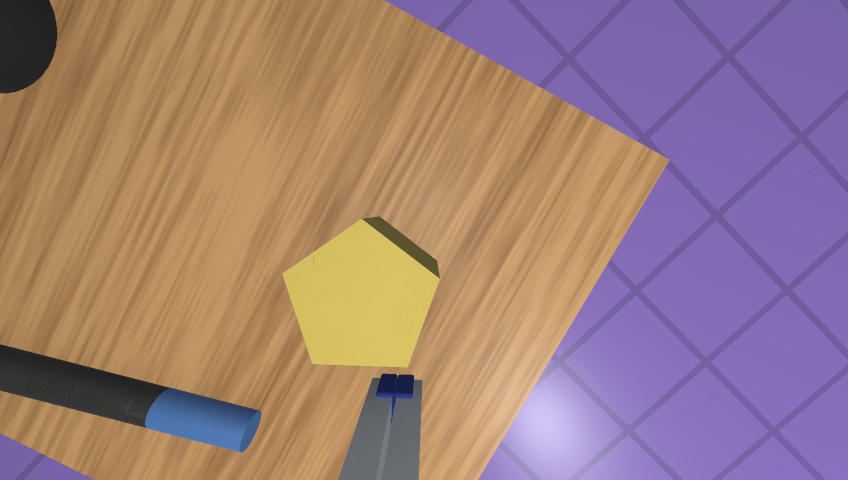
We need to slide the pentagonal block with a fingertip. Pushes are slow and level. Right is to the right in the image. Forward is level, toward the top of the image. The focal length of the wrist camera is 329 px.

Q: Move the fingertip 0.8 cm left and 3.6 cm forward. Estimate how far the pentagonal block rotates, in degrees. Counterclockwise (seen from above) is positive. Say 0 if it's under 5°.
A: 0

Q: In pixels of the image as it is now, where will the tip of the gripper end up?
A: [375, 308]

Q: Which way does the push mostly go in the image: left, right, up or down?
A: up

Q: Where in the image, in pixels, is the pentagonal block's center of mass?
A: [370, 287]
